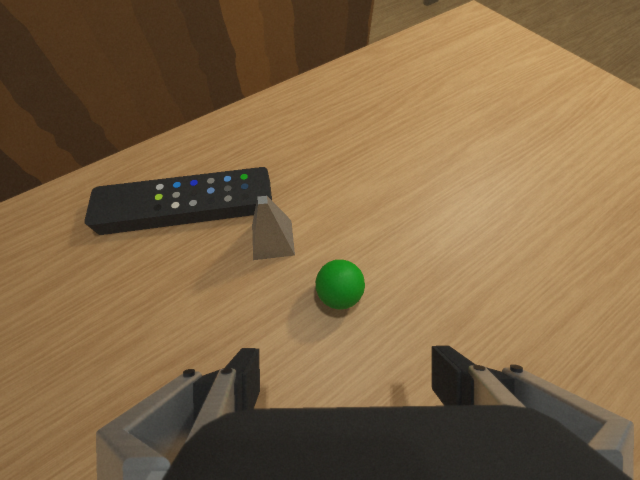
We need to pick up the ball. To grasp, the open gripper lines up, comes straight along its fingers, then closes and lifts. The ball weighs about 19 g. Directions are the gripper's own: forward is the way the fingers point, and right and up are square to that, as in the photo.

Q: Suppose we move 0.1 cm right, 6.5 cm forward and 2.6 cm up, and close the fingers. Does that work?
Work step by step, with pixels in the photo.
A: Open fingertips: [277, 294] and [399, 293]
Their height above the table: 4.0 cm
Way in: clear.
Between the pads: nothing. They close 0.5 cm short of it.
Answer: No.
